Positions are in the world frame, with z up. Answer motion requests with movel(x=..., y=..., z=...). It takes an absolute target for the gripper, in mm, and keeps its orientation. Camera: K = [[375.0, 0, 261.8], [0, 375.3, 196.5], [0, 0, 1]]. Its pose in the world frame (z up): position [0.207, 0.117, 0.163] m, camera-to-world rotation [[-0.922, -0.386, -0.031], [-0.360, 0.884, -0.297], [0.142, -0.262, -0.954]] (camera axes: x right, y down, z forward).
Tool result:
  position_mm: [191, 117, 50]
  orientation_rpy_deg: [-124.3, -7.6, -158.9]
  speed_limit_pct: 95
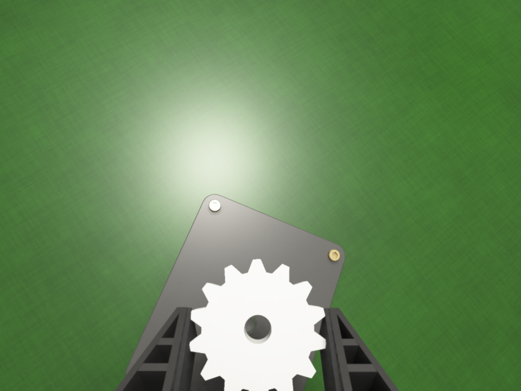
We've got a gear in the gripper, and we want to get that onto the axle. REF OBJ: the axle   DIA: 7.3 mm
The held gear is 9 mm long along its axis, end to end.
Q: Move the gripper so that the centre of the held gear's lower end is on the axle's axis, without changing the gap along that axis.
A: movel(x=194, y=118, z=50)
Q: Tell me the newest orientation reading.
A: [-124.3, -7.6, -158.9]
